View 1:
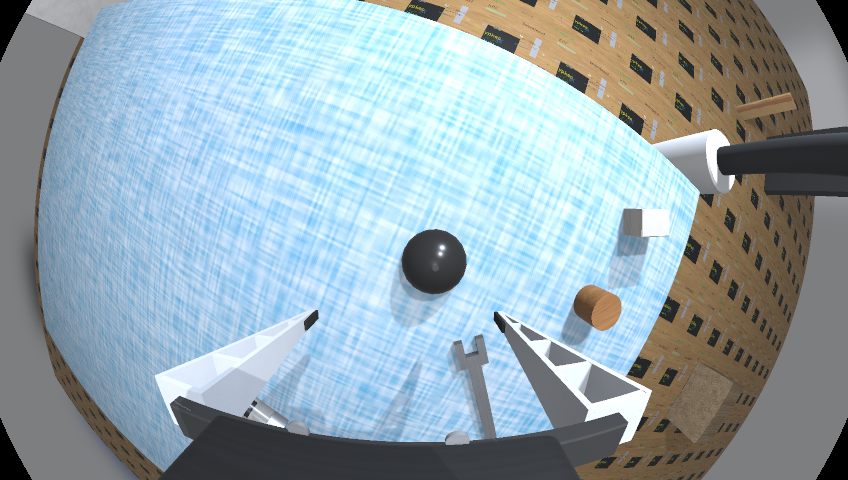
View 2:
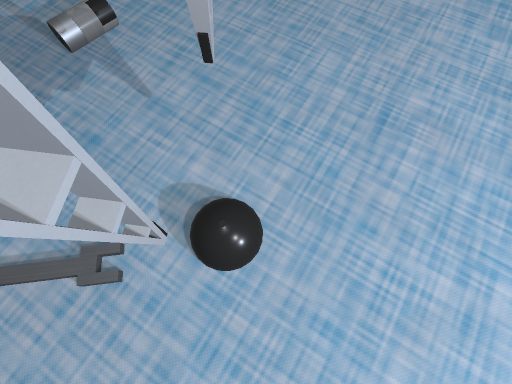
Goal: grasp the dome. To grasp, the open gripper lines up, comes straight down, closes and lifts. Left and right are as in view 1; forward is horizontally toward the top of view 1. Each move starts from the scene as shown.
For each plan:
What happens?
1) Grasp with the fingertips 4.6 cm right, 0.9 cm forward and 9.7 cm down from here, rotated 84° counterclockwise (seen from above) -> It slips out as the fingers close.
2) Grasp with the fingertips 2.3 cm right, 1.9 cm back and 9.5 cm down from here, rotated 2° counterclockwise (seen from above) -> The fingers miss it, and close on air.
